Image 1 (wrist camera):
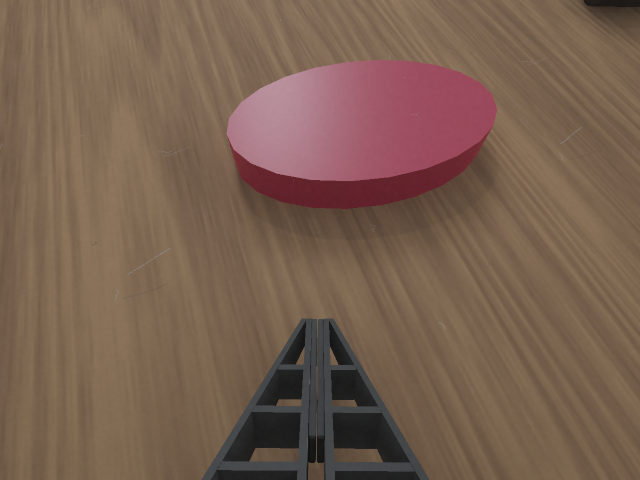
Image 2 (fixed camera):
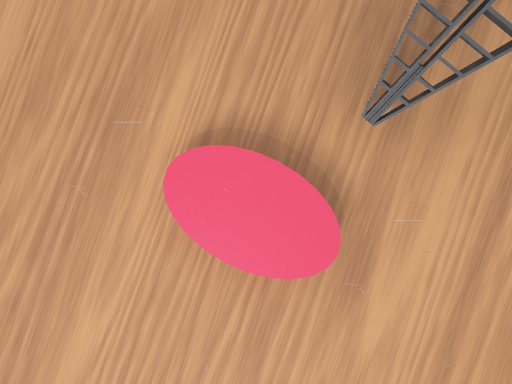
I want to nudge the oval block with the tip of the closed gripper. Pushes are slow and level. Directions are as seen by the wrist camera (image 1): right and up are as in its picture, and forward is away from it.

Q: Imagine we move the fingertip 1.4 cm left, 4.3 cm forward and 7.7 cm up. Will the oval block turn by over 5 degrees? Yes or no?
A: Yes

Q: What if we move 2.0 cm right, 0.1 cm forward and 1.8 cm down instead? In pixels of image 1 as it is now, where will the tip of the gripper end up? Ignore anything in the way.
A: (387, 392)
